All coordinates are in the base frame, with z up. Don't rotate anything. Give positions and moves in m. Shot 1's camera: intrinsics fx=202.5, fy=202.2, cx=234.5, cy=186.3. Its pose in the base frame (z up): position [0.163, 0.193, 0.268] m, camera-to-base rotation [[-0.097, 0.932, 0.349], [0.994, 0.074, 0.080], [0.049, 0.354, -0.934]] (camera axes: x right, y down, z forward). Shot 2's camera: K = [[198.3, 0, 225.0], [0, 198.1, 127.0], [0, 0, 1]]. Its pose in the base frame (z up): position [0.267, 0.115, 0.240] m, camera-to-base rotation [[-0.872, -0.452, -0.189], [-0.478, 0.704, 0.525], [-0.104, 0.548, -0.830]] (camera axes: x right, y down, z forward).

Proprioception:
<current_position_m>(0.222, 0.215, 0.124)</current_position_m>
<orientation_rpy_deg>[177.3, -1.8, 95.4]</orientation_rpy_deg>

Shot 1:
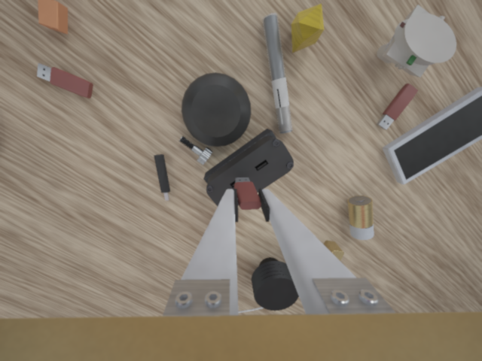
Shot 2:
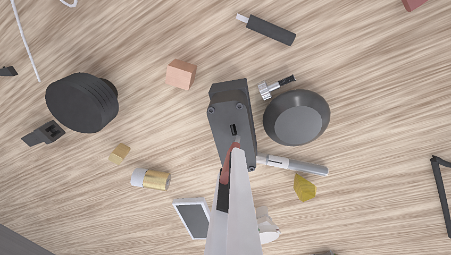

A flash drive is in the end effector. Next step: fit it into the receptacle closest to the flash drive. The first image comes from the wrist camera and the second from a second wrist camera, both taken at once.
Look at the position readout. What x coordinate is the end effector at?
0.222 m
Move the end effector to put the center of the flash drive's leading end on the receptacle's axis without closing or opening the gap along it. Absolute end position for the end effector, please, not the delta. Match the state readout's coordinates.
(0.227, 0.211, 0.124)
